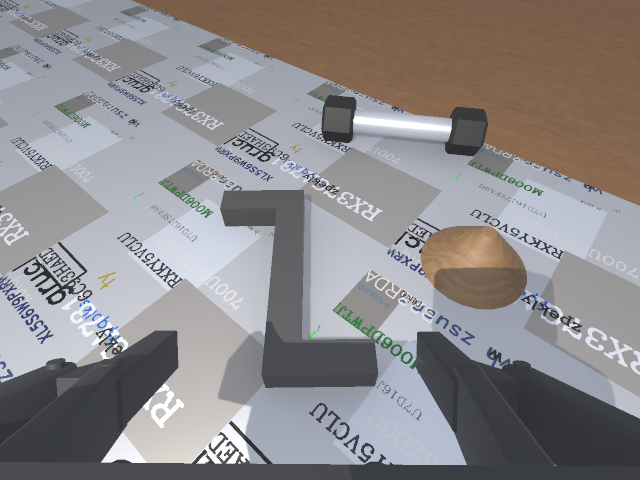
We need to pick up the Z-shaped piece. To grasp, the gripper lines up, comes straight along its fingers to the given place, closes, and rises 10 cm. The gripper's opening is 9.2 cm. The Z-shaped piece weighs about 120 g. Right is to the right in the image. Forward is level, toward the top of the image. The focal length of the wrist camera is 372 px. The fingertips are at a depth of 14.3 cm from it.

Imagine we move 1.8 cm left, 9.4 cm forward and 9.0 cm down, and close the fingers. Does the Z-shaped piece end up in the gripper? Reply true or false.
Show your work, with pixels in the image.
Open fingertips: (221, 278) and (346, 278)
Their height above the table: 2.0 cm
Way in: clear.
The fingers overlap it by 1.0 cm from their tips.
Width at the pads: 2.2 cm
Once gripped, the pads press on it head-on.
Weight: about 120 g
Center of mass: (287, 273)
The pads can hold that.
Answer: true
